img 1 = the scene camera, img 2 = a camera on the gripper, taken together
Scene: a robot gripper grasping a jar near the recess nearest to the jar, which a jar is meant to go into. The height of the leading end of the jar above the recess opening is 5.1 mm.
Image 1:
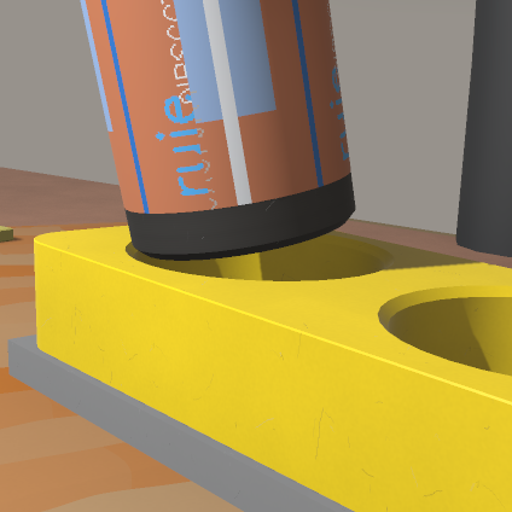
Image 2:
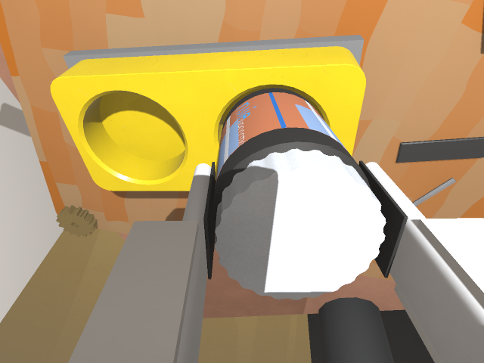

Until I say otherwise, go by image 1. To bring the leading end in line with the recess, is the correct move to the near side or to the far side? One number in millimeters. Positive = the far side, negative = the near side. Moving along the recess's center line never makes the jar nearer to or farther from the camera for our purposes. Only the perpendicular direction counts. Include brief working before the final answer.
Image 1: leading end at (245, 231), recess at (260, 250)
Image 2: leading end at (270, 137), recess at (271, 140)
Let g be the gap along the axis, d the offset away from image 1's camera, and s the offset to the right in image 1
s ≈ -3.8 mm
In image 1 it looks 4.4 mm out along the axis: 0.98 g + 0.19 d = 4.4
In image 2 it looks -0.1 mm across the axis (right is positive): 0.76 d - 0.65 s = -0.1
Solving: g = 5.1 mm, d = -3.4 mm
Answer: 3.4

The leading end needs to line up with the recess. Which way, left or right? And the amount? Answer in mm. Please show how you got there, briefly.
Leading end at (245, 231), recess at (260, 250)
Gap along the axis ≈ 5.1 mm
Pushed straight in, it lands at (244, 252)
Its miss has a component of 15.8 px left
Scale that way ≈ 4.14 px/mm
Offset = 15.8 / 4.14 = 3.8 mm
Answer: 3.8 mm right

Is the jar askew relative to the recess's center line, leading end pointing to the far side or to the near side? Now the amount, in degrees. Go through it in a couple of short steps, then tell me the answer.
If it were straight, the jar would be seen about 80° from end-on
It's seen about 79° from end-on
Its rear end leans 80 - 79 = 1° to the near side, so its leading end points to the far side
Answer: 1° to the far side

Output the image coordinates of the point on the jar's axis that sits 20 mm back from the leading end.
(231, 147)

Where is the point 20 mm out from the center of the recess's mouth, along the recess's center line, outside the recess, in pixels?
(263, 167)

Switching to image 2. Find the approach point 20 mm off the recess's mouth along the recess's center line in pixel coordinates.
(270, 161)

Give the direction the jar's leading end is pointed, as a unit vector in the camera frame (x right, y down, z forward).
[-0.01, -0.51, 0.86]

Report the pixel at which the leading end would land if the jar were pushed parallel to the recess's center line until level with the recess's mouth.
(271, 132)
